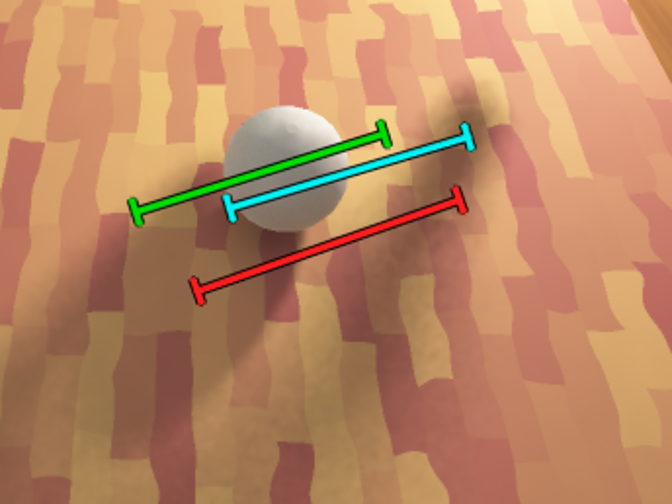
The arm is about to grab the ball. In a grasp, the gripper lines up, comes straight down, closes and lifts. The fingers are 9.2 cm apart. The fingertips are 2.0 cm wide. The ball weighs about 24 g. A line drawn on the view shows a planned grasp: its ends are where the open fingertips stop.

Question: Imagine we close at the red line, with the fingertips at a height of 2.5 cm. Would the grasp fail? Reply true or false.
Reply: true
